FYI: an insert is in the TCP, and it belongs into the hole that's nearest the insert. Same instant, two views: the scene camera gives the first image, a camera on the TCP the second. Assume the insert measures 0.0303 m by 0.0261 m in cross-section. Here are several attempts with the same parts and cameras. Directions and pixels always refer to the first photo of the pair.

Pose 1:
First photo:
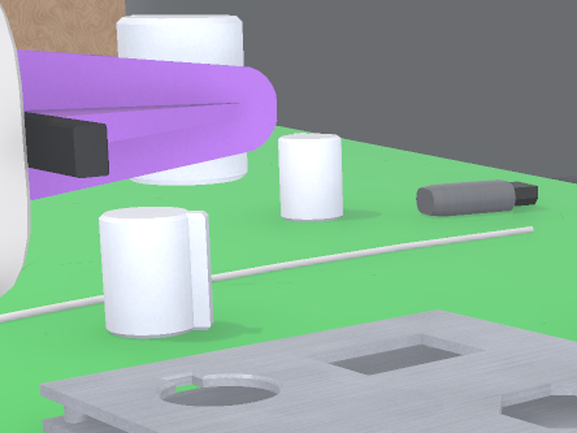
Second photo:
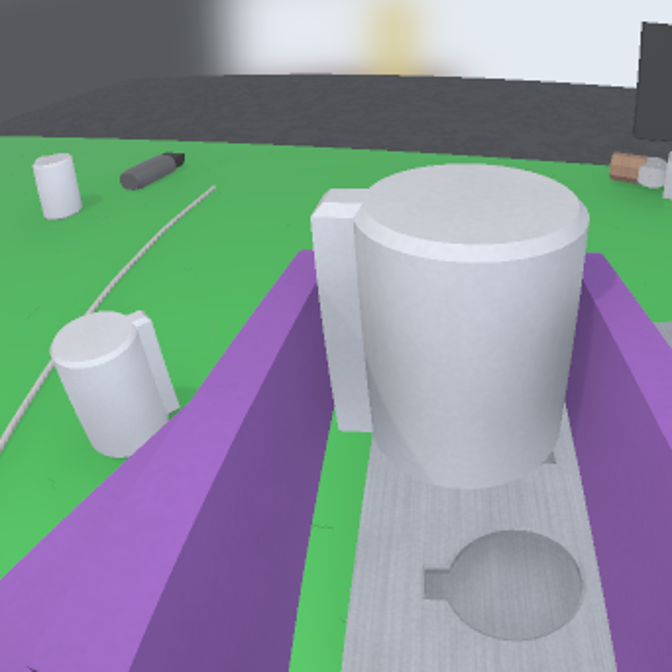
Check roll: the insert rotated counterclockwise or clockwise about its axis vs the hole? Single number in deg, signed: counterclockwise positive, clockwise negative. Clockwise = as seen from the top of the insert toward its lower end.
0
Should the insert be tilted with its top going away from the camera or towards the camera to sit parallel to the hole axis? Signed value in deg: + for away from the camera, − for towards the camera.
0
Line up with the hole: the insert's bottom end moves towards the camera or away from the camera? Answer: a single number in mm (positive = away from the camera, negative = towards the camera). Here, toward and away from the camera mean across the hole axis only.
-8.5
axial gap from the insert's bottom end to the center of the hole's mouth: 45.1 mm

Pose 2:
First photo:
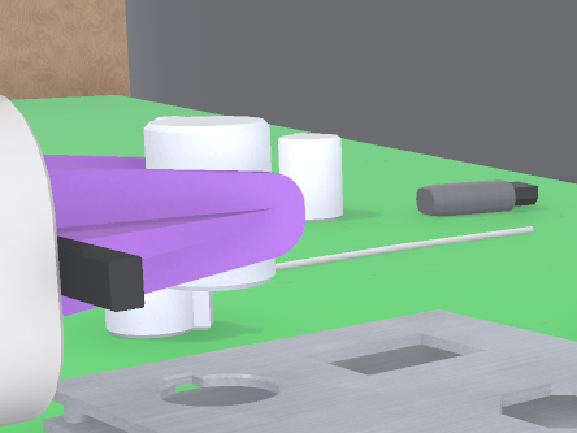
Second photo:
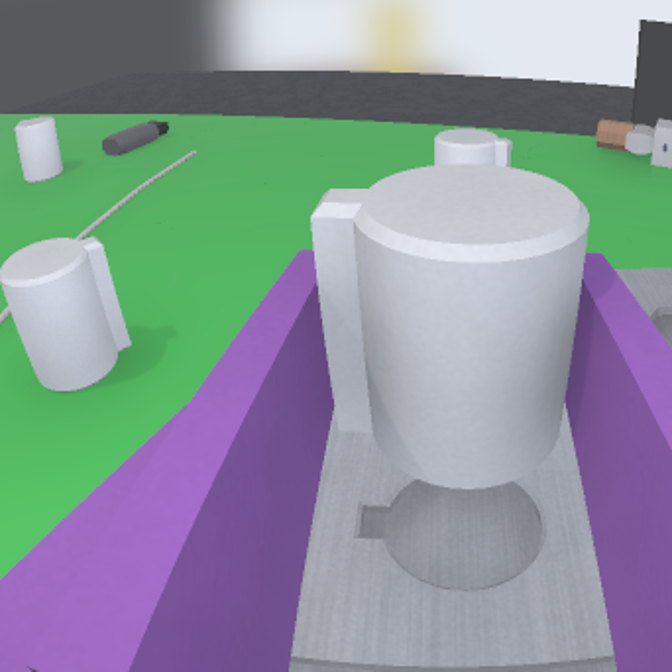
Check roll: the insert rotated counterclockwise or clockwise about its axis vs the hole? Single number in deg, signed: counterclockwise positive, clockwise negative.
0
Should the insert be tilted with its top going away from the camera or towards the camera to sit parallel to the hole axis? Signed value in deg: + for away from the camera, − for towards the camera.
0
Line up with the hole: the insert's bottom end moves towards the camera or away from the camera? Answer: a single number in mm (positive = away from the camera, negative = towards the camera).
0.0
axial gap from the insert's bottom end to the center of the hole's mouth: 24.1 mm

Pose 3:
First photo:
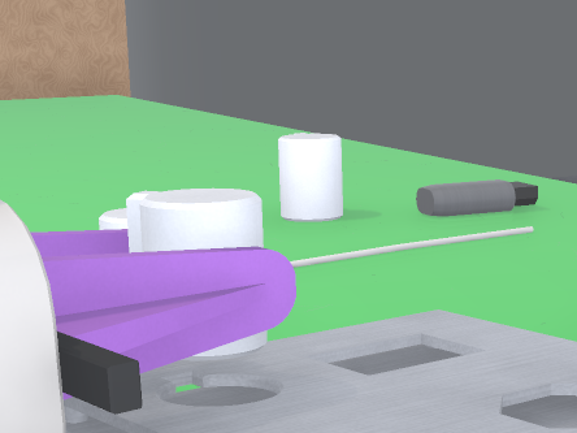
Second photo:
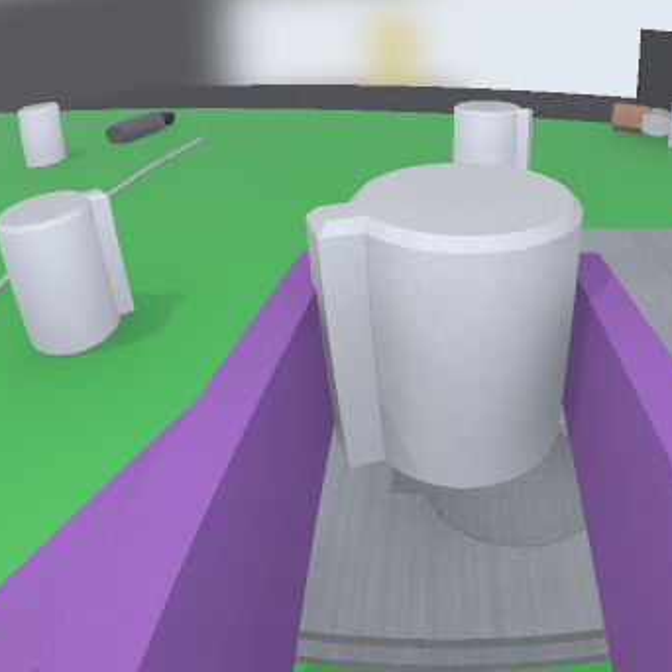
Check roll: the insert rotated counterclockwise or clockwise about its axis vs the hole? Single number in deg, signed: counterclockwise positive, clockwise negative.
24
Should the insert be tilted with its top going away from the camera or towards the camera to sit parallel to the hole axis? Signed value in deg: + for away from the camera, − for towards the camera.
0
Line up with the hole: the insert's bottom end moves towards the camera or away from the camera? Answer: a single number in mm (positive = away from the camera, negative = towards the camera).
-7.9
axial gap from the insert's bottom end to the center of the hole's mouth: 7.5 mm

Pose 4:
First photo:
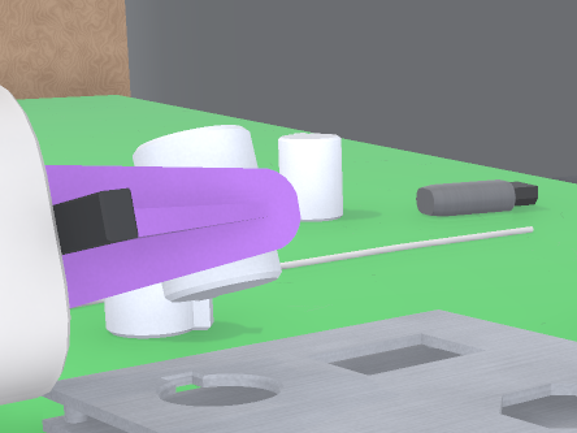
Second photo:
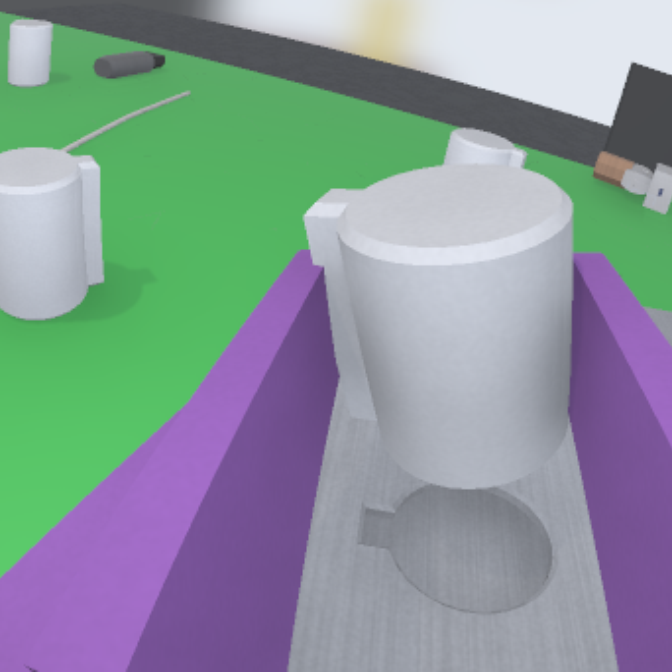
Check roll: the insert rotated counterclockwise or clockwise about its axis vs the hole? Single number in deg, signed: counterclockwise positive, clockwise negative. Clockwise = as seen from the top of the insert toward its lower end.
-15
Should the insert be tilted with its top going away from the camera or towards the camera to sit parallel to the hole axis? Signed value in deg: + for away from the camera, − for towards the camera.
-15
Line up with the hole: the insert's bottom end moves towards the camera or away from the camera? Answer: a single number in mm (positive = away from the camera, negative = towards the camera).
-7.2
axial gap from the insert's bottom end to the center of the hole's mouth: 20.5 mm
